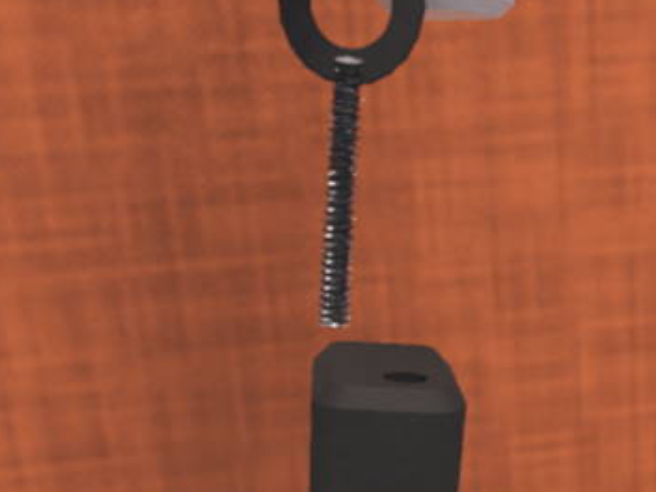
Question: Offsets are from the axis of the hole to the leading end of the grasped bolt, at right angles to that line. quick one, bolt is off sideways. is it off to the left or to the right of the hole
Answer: to the left
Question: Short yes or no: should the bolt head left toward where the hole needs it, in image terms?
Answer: No
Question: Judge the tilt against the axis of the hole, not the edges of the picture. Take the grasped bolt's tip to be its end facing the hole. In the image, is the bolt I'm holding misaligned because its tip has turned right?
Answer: No
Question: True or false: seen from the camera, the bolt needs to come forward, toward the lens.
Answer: True
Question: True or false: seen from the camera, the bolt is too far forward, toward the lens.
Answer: False
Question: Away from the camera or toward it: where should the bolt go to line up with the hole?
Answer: Toward it
